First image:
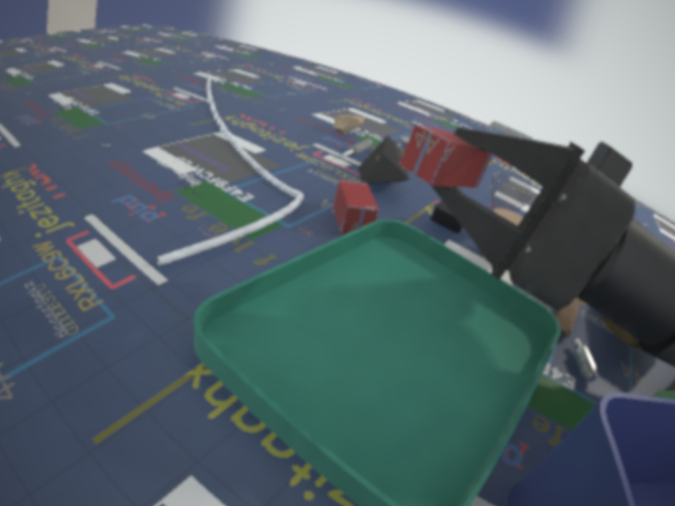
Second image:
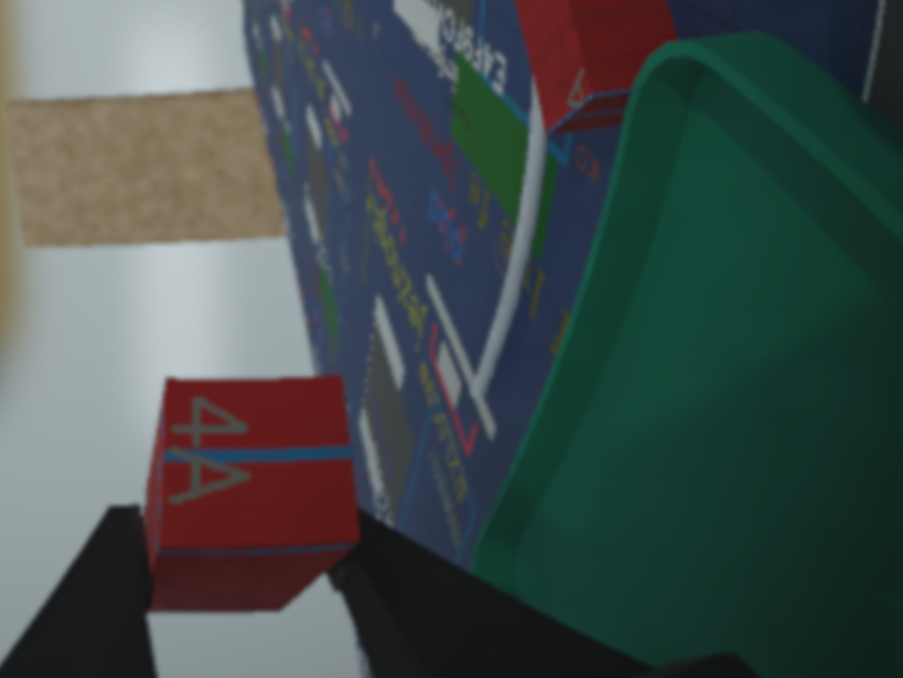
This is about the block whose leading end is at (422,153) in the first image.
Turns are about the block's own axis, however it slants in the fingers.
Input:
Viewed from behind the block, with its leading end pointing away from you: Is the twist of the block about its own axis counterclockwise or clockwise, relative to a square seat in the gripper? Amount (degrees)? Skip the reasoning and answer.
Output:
clockwise, 4.8°
